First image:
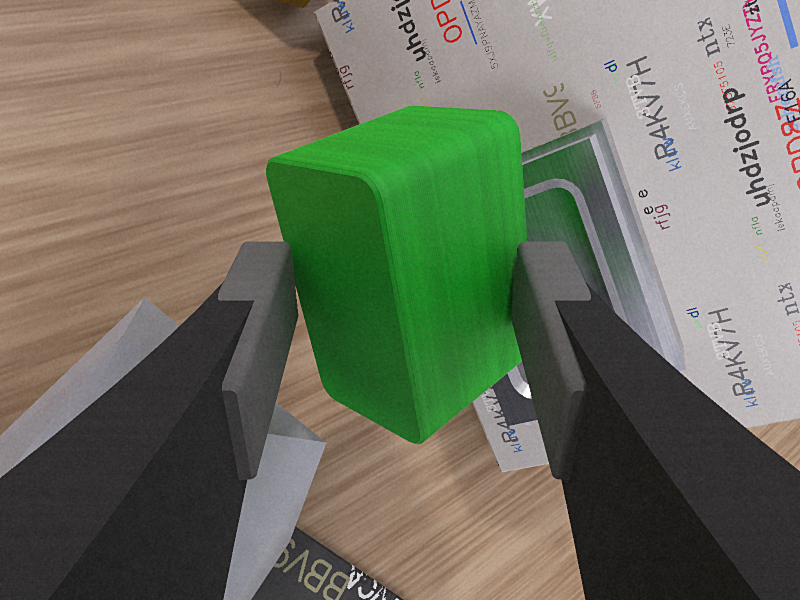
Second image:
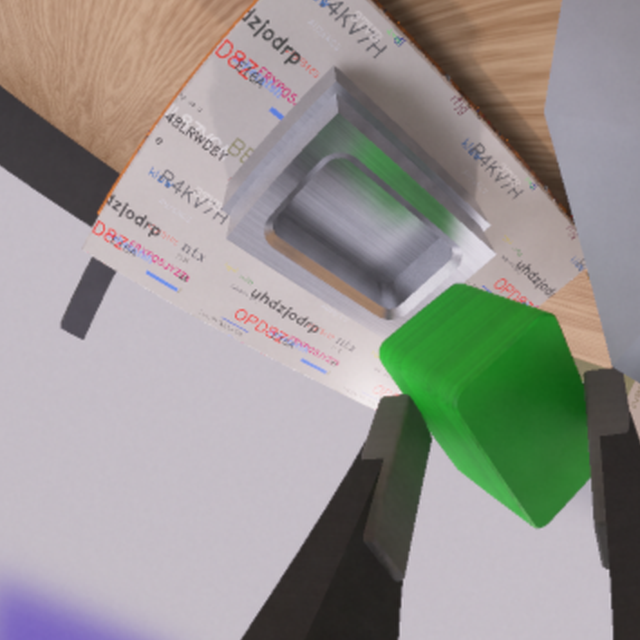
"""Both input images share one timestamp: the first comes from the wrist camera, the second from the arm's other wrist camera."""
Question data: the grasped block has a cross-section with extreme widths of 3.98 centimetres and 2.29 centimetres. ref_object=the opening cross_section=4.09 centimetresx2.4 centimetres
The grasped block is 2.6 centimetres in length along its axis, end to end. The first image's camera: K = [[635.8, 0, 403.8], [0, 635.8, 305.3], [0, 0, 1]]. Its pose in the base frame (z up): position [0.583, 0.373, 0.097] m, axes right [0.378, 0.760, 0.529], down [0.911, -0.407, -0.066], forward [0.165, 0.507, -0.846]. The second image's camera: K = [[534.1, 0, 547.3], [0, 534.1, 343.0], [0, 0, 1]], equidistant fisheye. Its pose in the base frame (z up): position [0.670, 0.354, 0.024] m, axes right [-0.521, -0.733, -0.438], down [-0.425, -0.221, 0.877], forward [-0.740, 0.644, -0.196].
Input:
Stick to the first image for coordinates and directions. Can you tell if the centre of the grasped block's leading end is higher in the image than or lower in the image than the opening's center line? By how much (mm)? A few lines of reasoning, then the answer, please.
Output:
Leading end at x=469, y=234, opening at x=544, y=295
Gap along the axis ≈ 33.0 mm
Pushed straight in, it lands at x=510, y=201
Its miss has a component of 90.9 px toward the top of the picture
Scale that way ≈ 4.71 px/mm
Offset = 90.9 / 4.71 = 19.3 mm
Answer: higher, 19.3 mm
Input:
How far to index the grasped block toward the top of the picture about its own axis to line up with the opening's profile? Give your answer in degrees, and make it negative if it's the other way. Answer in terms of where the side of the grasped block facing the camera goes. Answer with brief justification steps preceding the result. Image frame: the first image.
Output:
Across its leading end, its midline runs from x=455, y=110 to x=481, y=337
Matched to the opening, that would run from x=420, y=117 to x=514, y=342
So it's rolled about 22° toward the bottom of the picture
Answer: 22
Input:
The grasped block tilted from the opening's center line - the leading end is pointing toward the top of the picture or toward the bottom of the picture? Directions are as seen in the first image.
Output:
up
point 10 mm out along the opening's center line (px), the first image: x=537, y=310
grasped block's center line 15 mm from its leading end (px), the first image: x=403, y=273
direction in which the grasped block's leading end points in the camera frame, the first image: [0.70, -0.44, 0.56]
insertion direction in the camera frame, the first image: [0.34, -0.30, 0.89]
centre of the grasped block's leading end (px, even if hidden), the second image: x=461, y=384
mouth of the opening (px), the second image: x=367, y=245
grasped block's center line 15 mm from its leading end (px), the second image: x=505, y=409
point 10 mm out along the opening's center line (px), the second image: x=372, y=269
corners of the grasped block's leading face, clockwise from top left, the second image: x=374, y=349, x=460, y=278, x=528, y=409, x=462, y=474
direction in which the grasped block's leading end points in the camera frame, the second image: [-0.67, -0.27, 0.69]
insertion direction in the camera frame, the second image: [-0.37, -0.67, 0.65]
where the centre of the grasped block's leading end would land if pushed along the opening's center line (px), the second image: x=427, y=289
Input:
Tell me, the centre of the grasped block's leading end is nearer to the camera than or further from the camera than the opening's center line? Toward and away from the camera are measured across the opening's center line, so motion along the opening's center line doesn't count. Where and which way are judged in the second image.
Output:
further
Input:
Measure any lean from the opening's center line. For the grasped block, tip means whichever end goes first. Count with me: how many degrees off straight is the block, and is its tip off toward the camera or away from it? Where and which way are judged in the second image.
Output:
18 degrees, away from the camera.
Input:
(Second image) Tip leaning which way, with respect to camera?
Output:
Away from the camera.
